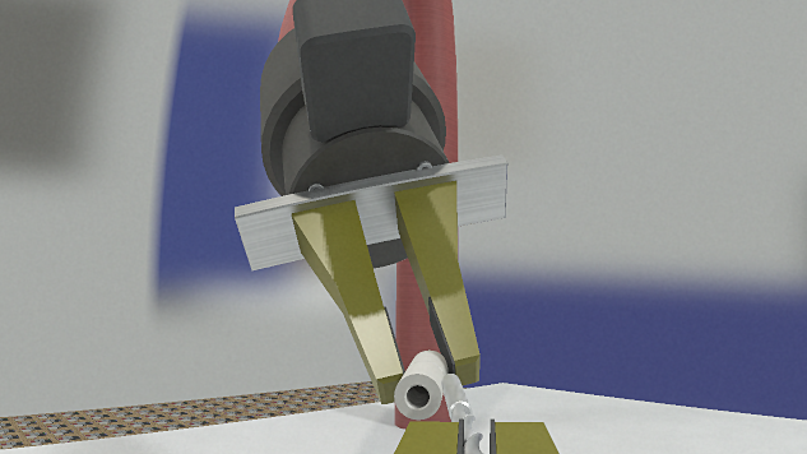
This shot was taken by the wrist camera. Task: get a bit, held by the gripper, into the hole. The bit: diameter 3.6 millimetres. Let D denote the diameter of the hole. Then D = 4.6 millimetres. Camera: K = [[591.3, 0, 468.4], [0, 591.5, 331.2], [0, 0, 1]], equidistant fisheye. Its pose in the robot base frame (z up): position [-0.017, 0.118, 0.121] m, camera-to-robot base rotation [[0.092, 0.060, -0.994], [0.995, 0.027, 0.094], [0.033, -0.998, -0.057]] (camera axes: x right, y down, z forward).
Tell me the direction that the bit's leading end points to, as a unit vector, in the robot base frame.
[-1.00, -0.01, 0.06]
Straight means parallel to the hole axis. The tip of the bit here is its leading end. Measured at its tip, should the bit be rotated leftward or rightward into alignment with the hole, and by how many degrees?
Rightward, 6.5°
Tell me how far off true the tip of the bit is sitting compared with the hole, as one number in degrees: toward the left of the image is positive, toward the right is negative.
6.5°
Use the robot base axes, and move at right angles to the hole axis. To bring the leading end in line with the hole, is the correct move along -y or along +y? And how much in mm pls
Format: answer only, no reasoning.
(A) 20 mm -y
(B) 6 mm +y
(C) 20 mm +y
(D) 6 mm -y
D
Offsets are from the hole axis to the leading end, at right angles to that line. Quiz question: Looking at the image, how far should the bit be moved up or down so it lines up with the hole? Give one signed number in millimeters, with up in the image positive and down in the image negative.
-3 mm
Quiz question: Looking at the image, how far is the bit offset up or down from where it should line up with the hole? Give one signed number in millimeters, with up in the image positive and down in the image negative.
+3 mm
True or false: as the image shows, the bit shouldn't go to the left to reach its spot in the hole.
False
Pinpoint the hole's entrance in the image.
(417, 397)
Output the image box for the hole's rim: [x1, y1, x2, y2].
[406, 385, 429, 408]
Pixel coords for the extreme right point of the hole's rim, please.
(429, 397)
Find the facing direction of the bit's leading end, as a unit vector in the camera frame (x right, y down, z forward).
[-0.10, -0.12, 0.99]
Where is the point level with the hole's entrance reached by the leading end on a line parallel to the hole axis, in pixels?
(450, 380)
